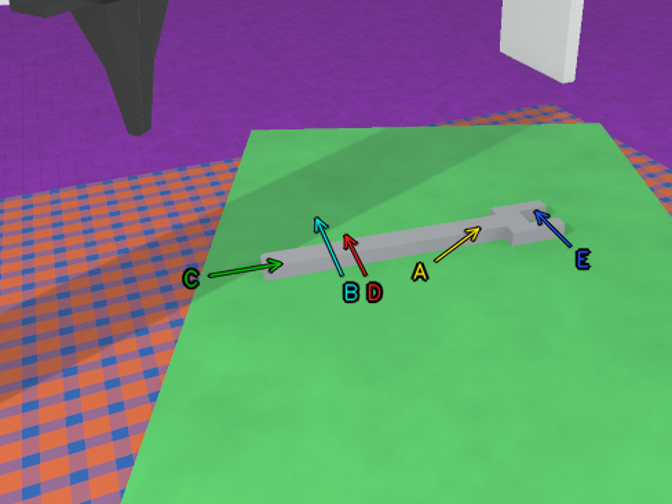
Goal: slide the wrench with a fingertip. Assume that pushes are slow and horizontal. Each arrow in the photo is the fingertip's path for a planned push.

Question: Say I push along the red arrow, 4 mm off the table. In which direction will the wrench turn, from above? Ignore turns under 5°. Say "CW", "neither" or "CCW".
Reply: CW
